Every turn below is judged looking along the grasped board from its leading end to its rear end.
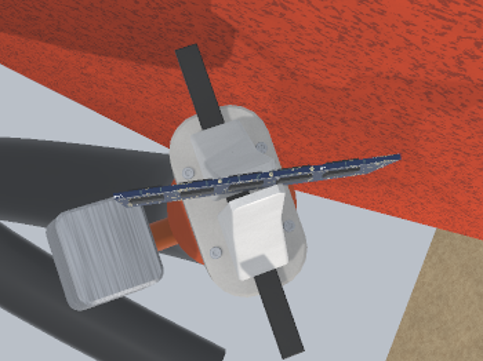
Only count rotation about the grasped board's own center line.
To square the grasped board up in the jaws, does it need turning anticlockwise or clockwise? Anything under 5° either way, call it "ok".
Anticlockwise
